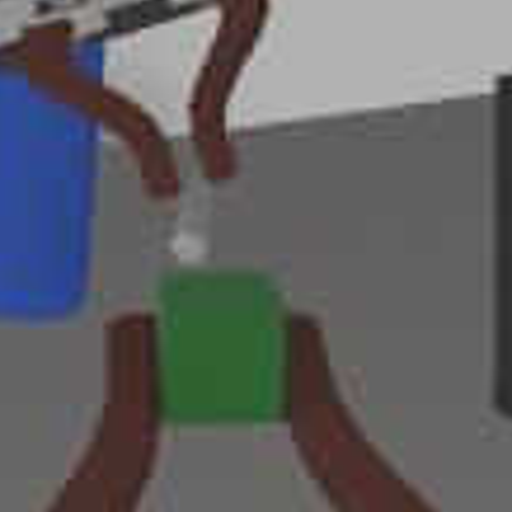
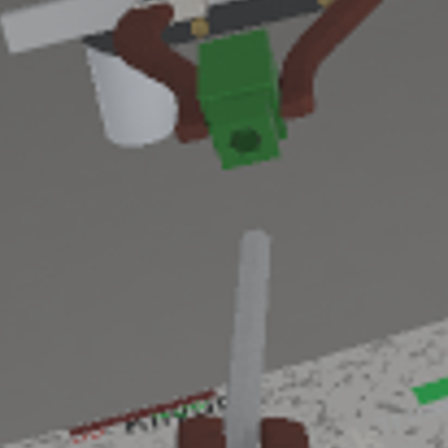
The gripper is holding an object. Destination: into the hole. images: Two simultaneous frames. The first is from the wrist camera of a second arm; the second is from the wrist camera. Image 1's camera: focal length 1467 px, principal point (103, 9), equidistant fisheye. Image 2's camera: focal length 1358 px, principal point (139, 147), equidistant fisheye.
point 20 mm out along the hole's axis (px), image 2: (250, 213)
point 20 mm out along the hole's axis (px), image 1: (197, 270)
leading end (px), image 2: (255, 240)
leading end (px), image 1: (189, 249)
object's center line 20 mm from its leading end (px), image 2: (248, 328)
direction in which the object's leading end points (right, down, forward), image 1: [-0.09, 0.06, -0.99]
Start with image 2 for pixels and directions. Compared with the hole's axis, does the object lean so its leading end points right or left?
right
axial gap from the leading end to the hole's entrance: 28.5 mm
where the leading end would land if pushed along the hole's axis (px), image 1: (202, 299)
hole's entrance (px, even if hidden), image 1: (207, 307)
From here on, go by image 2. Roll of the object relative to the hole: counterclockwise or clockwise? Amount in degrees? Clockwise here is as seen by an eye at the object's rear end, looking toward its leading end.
Can't tell exactly from this view: probably between 18° clockwise and 10° counterclockwise. A closer look or another angle would help.
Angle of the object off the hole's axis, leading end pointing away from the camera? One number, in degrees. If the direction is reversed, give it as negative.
-1
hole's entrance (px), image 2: (245, 142)
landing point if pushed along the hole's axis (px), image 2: (247, 137)
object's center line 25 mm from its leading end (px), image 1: (194, 215)
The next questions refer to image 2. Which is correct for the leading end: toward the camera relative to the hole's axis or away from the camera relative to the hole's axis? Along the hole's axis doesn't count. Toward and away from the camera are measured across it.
toward
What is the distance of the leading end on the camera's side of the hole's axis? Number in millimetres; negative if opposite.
1.1
